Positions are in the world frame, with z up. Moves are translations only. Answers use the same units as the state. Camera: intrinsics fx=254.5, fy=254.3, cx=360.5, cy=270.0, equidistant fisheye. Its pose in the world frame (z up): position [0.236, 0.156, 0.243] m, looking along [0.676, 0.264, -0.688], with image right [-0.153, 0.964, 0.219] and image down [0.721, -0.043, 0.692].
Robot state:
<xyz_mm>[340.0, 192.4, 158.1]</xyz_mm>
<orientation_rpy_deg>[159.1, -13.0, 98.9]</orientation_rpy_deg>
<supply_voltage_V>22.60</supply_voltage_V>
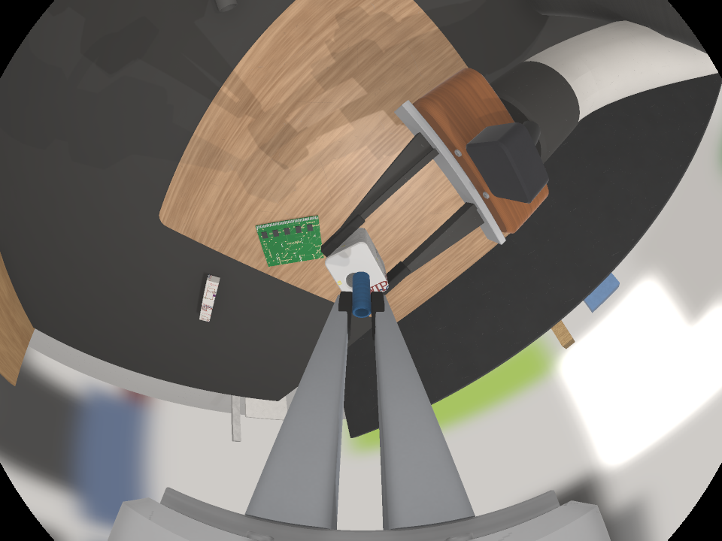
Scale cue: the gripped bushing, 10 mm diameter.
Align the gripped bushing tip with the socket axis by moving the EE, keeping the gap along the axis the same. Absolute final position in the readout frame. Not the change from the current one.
[348.7, 188.7, 160.1]
